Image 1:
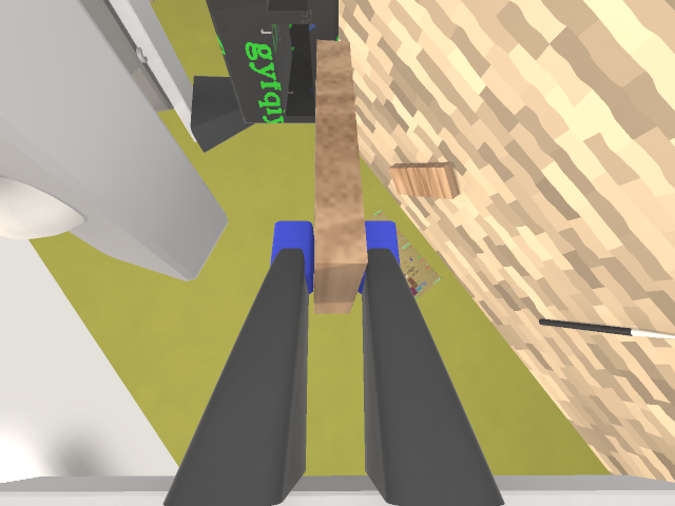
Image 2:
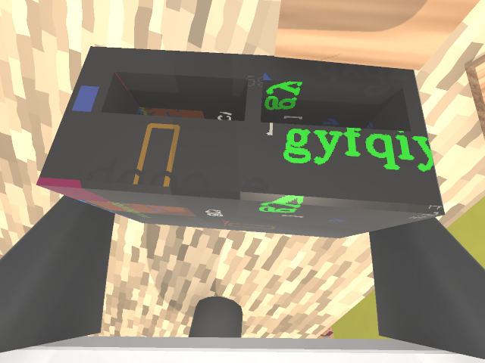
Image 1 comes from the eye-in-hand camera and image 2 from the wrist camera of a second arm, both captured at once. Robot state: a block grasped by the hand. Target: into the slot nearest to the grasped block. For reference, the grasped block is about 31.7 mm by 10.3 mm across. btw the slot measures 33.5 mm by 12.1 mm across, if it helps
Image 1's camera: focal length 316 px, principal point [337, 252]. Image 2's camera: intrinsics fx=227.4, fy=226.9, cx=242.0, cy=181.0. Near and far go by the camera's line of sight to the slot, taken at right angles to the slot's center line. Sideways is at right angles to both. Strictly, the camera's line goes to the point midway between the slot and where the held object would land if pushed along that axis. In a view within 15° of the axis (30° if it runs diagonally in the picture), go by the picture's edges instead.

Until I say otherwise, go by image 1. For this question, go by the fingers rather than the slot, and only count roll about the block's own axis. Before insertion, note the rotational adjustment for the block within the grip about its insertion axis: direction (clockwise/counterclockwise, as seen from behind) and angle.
Counterclockwise, 4°

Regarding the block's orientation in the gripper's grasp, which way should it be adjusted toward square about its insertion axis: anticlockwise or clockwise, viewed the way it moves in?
Anticlockwise

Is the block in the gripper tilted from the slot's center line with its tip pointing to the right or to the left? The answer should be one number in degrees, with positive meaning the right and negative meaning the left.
-1

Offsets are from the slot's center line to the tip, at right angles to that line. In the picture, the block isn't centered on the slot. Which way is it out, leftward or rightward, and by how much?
Rightward, 12.6 mm

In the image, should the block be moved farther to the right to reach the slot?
No

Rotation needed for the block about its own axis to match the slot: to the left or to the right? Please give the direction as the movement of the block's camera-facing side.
left

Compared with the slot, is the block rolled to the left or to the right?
right

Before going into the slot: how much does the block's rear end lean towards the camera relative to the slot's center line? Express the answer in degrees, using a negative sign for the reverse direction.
1

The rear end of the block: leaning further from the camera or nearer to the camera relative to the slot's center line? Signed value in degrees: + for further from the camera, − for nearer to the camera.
-1

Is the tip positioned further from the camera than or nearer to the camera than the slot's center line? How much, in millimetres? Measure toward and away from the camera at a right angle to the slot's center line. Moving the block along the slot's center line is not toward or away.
0.0 mm
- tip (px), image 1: [330, 88]
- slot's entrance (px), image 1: [295, 75]
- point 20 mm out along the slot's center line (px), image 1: [291, 113]
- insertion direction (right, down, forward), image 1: [0.00, -0.88, 0.47]
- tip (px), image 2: [344, 47]
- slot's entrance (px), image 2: [333, 104]
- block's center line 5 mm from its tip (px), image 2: [354, 26]
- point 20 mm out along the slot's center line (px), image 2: [382, 18]
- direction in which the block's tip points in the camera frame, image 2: [0.02, 0.35, 0.94]
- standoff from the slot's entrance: 4.6 mm
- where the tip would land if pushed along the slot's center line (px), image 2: [337, 63]
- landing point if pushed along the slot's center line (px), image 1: [330, 79]
